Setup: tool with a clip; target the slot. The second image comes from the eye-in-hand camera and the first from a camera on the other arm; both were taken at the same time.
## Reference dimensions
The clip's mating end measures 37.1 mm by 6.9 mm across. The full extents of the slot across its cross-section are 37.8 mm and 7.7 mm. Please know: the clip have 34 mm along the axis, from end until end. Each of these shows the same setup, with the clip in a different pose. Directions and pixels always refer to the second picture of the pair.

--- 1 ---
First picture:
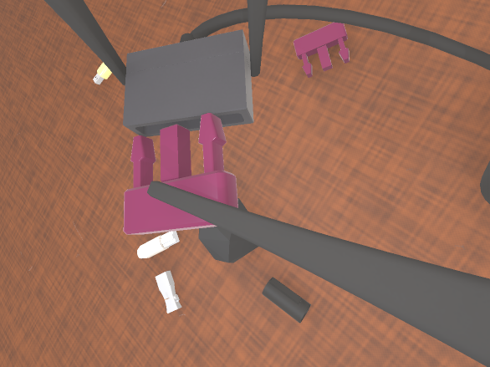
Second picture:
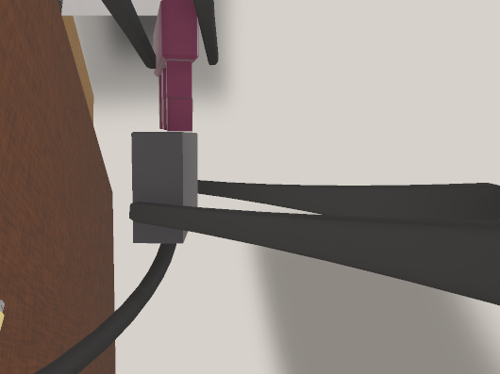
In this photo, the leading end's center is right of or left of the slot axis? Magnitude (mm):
right, 0.9 mm

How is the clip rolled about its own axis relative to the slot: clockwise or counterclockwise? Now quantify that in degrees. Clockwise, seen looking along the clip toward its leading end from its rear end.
counterclockwise, 15°

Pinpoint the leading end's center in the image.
[173, 129]

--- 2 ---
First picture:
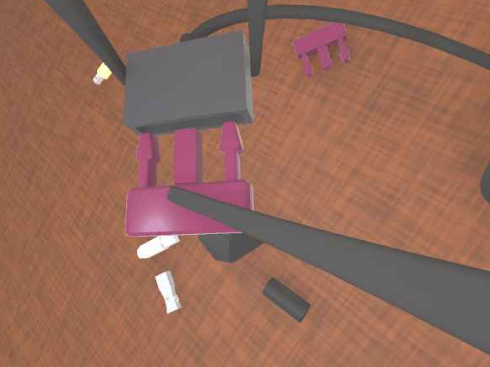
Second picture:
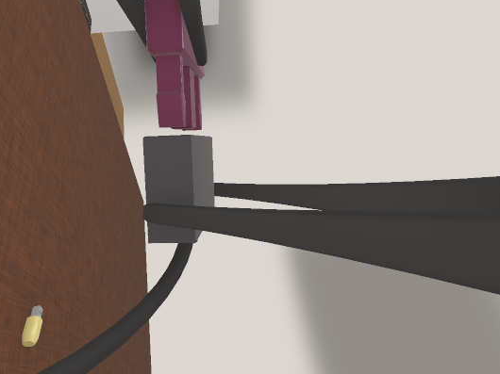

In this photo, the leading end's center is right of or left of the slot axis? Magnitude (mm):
0.0 mm

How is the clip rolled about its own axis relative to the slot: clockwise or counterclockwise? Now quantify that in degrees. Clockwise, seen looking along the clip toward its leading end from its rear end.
0°

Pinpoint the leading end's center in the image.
[183, 128]

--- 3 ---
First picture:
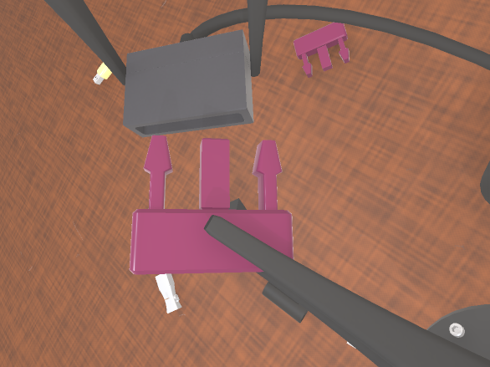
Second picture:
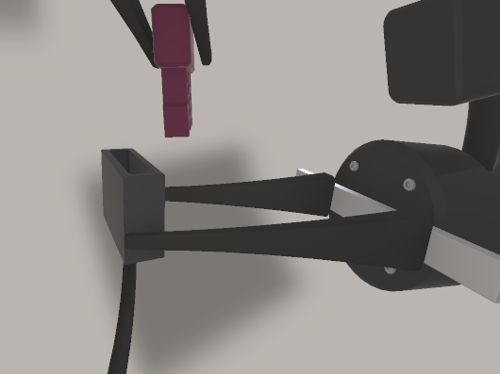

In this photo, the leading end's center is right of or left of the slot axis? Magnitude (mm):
right, 17.2 mm

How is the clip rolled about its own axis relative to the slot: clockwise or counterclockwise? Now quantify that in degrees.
clockwise, 24°

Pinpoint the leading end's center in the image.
[180, 130]

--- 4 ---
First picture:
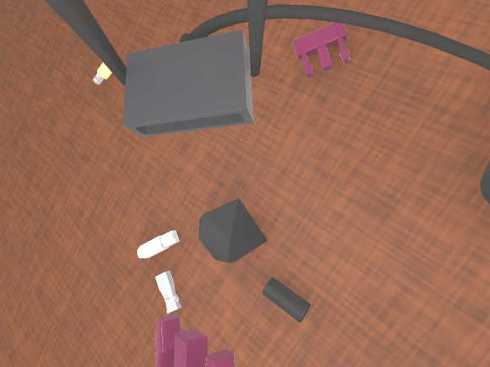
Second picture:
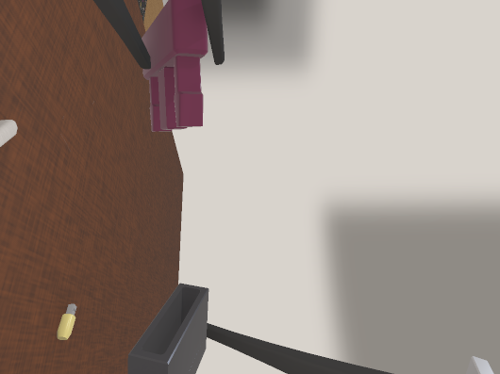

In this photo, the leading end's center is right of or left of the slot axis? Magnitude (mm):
left, 2.1 mm

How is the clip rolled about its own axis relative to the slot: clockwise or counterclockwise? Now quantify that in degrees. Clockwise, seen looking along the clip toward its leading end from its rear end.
counterclockwise, 39°

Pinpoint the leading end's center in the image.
[174, 129]
